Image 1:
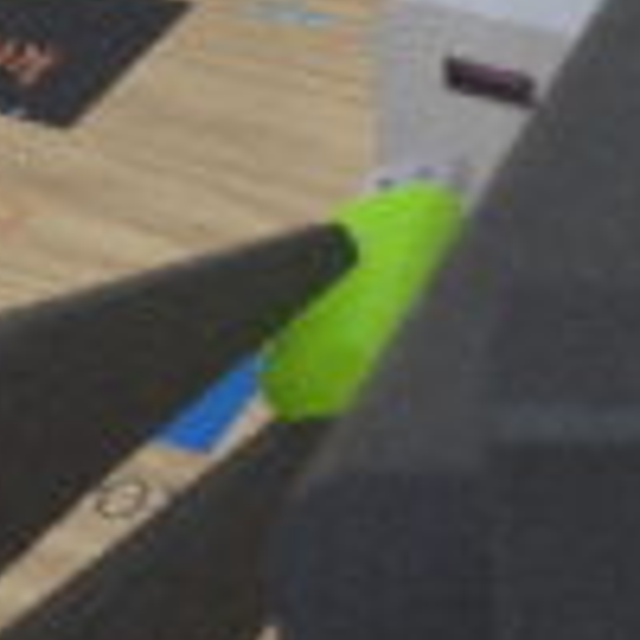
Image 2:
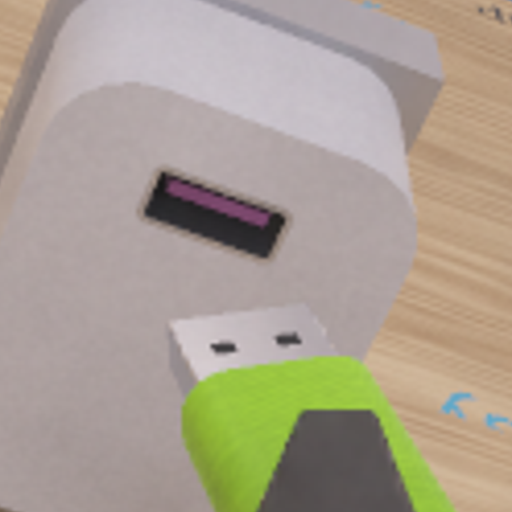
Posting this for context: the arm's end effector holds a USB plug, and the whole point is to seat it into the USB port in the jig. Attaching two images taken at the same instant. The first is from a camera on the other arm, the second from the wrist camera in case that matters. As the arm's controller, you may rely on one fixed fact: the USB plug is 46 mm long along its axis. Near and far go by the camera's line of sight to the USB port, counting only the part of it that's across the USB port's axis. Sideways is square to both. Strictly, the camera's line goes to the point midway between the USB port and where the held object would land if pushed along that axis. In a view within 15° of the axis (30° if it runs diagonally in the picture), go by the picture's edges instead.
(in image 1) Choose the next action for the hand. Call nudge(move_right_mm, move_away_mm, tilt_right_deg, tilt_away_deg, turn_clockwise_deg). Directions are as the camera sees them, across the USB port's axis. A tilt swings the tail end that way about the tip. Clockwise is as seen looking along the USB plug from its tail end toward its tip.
nudge(-1.1, 1.6, -7, 12, 23)

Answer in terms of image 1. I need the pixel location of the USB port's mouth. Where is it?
(489, 83)

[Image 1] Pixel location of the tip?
(424, 171)

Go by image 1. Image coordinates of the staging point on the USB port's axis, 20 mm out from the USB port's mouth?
(418, 165)

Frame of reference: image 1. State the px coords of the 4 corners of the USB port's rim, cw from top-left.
(445, 56), (533, 77), (533, 110), (446, 89)

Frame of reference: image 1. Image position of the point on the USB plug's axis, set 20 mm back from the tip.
(382, 256)

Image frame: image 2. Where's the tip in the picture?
(238, 334)

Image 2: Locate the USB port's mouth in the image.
(215, 215)

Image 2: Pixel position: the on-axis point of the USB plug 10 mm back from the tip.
(270, 394)

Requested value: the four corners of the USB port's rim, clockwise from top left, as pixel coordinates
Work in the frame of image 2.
(161, 170), (287, 216), (267, 260), (141, 215)

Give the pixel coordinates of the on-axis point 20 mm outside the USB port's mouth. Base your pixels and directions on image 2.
(214, 323)

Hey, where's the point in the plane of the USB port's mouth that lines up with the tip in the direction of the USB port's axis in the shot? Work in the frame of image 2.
(236, 215)

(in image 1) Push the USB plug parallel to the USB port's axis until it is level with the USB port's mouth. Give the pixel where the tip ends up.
(502, 81)
